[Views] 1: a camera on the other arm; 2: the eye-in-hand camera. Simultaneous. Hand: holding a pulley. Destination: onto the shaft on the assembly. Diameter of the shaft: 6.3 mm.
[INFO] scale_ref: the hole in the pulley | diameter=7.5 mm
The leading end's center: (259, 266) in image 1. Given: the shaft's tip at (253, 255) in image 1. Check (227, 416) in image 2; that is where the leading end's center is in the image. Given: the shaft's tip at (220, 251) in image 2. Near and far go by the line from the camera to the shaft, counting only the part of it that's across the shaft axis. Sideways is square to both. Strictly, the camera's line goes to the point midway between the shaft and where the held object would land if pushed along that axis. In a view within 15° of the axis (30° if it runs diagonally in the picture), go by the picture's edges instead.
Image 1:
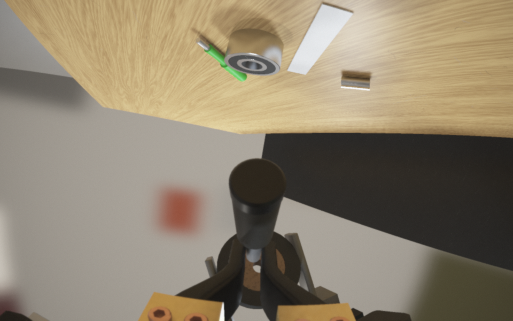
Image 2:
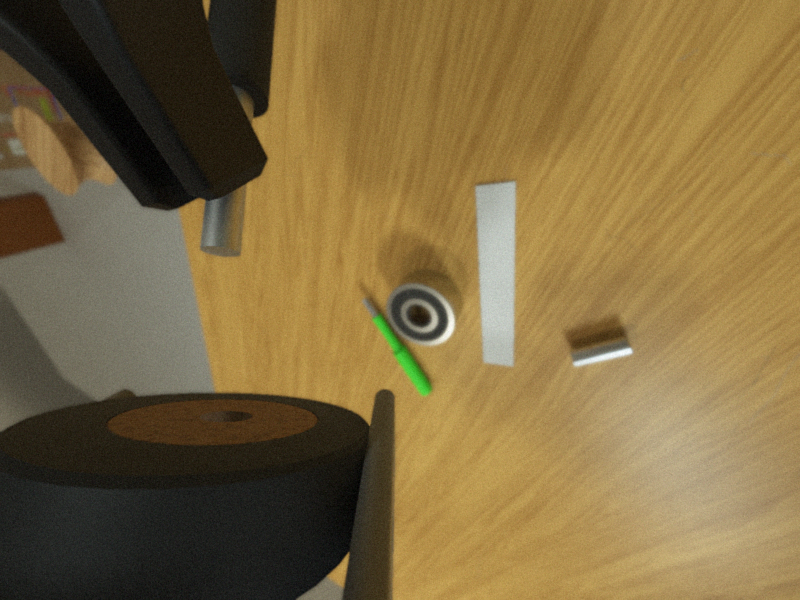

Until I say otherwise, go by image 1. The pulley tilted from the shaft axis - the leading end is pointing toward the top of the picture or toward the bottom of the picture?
up
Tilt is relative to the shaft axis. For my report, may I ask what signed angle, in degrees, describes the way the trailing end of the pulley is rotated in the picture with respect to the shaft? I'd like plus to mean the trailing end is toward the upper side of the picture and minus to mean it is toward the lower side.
-2°
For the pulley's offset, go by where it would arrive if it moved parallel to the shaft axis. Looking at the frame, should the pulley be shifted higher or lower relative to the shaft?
Lower
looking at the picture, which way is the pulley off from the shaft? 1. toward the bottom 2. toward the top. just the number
2
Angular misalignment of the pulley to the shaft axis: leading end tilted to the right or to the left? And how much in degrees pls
5° right
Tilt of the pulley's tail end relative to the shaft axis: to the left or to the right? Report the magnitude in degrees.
5° left
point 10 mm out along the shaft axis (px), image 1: (253, 260)
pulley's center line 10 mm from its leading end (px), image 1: (257, 270)
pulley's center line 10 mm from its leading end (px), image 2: (215, 483)
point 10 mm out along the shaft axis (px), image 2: (215, 307)
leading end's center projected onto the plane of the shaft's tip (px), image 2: (241, 251)
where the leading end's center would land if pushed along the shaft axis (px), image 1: (262, 254)
